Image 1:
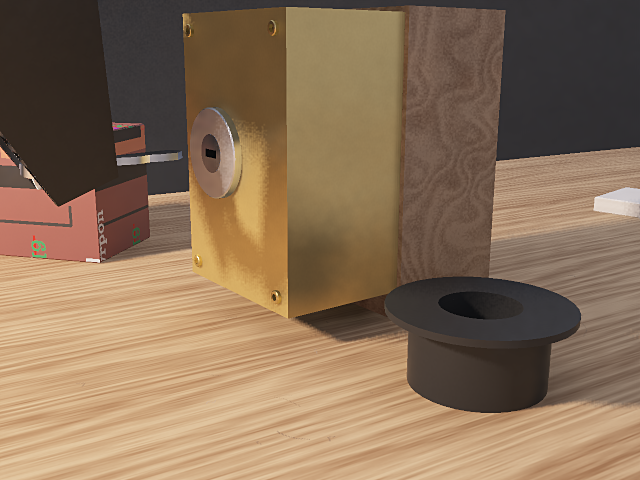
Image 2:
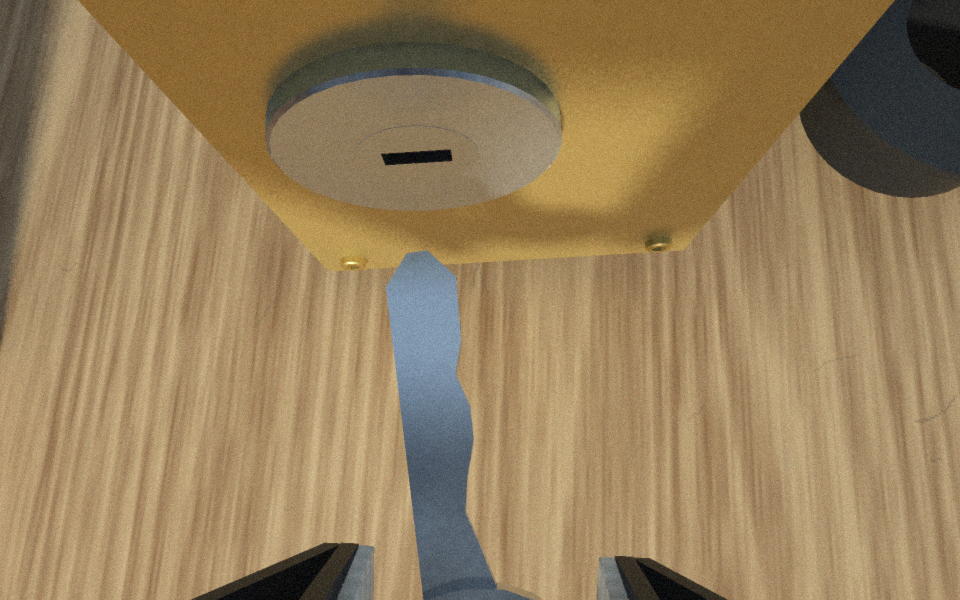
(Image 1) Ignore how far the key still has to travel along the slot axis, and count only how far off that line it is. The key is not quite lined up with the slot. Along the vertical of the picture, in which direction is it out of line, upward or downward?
Upward
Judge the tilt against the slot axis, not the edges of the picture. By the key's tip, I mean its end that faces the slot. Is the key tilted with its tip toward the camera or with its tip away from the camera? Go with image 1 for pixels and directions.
It's tilted 6° with its tip away from the camera.
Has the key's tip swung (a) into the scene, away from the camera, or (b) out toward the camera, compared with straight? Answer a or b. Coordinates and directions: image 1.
a
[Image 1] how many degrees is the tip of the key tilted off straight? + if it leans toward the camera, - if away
-6°
